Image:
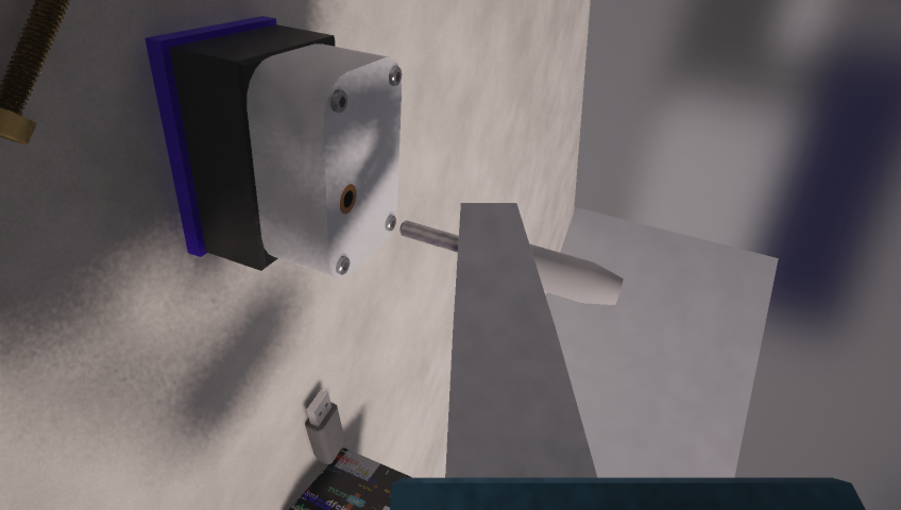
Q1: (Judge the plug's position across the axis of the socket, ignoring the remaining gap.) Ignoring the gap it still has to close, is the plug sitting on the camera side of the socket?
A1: Yes

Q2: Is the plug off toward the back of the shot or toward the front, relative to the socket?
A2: Toward the front

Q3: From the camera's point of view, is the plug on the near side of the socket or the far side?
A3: The near side.

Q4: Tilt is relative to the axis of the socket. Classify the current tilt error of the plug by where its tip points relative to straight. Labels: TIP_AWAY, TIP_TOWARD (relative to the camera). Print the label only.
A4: TIP_TOWARD

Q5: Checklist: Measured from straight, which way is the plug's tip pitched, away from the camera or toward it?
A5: The tip is pitched 3° toward the camera.

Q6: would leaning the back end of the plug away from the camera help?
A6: no

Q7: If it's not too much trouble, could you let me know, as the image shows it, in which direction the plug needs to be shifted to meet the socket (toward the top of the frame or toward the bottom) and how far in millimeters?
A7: Toward the top of the frame, 3.1 mm

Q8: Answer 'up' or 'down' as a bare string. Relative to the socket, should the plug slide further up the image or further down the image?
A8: up

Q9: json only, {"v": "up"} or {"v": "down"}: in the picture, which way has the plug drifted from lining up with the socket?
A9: {"v": "down"}
